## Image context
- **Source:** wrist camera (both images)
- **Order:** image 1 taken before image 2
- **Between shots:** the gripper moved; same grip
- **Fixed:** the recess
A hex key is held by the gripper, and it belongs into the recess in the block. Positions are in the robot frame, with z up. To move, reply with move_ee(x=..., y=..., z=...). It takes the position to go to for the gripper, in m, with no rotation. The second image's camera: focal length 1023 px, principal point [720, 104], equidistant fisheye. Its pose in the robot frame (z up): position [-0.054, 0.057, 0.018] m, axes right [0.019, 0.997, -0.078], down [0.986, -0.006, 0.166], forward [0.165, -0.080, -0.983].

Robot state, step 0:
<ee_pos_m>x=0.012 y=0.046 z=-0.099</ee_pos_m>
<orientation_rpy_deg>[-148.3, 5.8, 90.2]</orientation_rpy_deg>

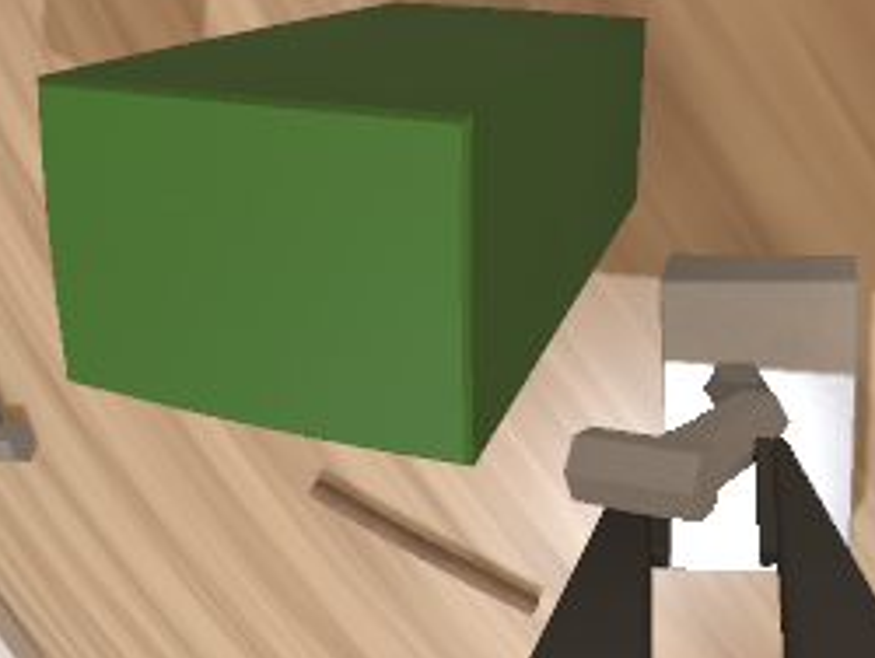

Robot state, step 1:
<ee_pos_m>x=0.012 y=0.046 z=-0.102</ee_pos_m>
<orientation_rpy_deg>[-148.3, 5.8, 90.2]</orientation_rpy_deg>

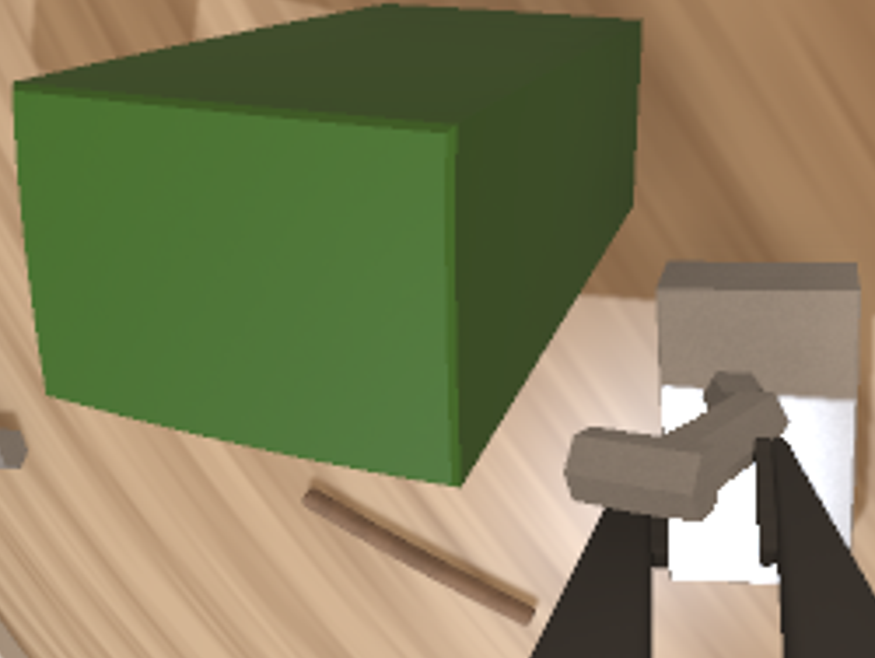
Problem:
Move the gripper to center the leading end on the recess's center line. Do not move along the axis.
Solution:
move_ee(x=0.012, y=0.042, z=-0.102)
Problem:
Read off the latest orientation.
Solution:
[-148.3, 5.8, 90.2]
